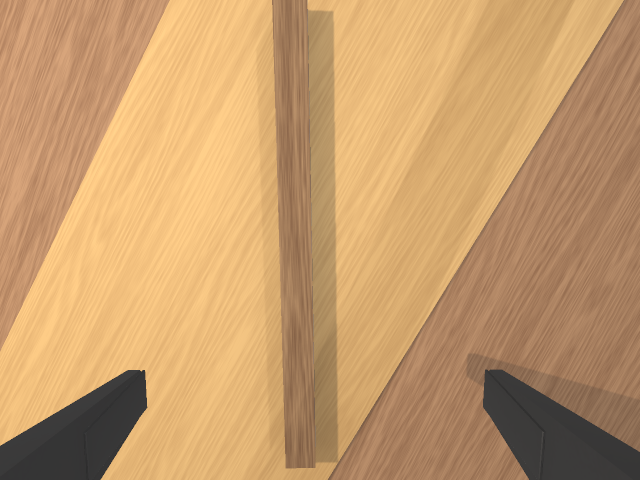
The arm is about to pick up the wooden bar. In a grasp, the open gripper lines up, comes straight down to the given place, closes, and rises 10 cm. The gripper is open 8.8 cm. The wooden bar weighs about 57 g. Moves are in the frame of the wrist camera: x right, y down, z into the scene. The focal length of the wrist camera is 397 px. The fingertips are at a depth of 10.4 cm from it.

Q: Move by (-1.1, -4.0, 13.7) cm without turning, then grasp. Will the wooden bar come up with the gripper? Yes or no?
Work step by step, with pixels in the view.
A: Open fingertips: (227, 238) and (372, 238)
Their height above the table: 0.6 cm
Way in: clear.
The fingers overlap it by 1.2 cm from their tips.
Width at the pads: 1.8 cm
Once gripped, the pads press on it head-on.
Weight: about 57 g
Center of mass: (296, 247), 0.5 cm horizontally from the middle of where it's gripped
The pads can hold that.
Answer: Yes
